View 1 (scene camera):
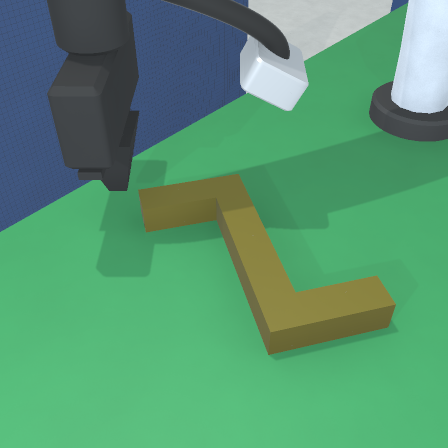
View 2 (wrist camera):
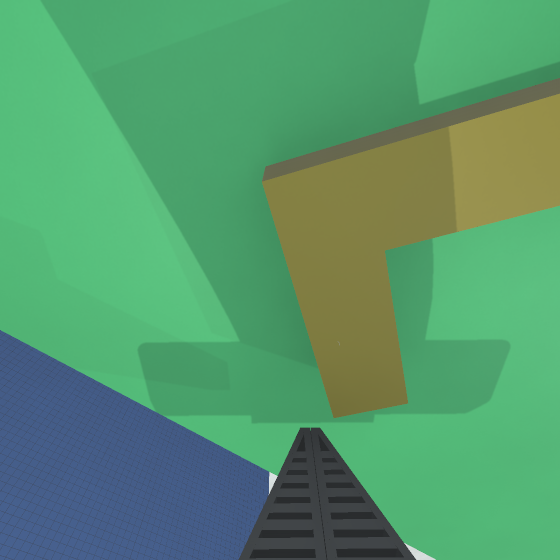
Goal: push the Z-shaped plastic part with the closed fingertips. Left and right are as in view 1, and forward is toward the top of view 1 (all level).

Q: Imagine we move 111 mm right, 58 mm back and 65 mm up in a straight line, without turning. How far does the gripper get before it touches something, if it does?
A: All the way
